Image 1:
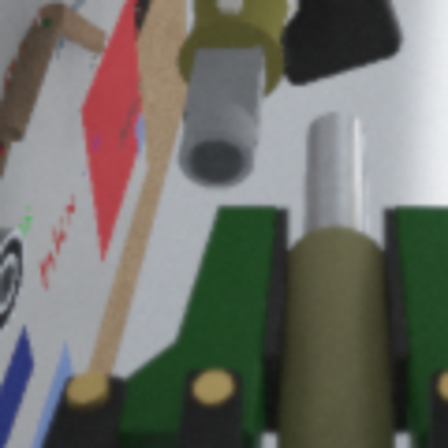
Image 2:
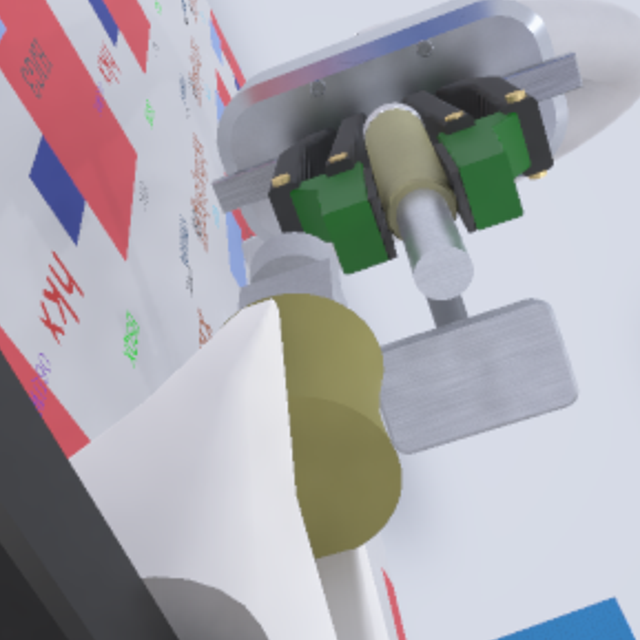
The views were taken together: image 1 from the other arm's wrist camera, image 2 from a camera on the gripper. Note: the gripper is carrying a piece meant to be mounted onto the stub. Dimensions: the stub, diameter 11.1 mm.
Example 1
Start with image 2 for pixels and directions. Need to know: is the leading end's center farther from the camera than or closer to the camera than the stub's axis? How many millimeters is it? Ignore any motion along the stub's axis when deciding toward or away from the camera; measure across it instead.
Closer, 9.8 mm

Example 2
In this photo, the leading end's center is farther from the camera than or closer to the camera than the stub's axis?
Closer

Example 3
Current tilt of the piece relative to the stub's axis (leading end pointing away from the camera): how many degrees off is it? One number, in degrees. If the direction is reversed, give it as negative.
0.8

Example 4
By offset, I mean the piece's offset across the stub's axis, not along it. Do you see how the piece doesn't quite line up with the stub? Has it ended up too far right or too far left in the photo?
It's ended up too far left.

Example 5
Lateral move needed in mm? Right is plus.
26.1 mm

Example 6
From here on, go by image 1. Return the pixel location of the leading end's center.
[215, 161]

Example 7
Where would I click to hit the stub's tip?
[336, 134]

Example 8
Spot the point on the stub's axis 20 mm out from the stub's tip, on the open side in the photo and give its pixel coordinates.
[336, 69]

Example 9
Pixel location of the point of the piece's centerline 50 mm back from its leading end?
[237, 24]

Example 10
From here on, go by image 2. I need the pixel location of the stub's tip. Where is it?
[443, 273]

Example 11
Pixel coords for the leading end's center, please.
[294, 272]

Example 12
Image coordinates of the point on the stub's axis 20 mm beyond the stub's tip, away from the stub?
[463, 327]

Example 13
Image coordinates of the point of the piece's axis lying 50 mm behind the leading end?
[295, 441]

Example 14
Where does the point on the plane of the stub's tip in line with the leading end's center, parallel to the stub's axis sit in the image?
[293, 256]

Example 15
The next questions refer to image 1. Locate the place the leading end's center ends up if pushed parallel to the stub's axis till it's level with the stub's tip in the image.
[211, 185]
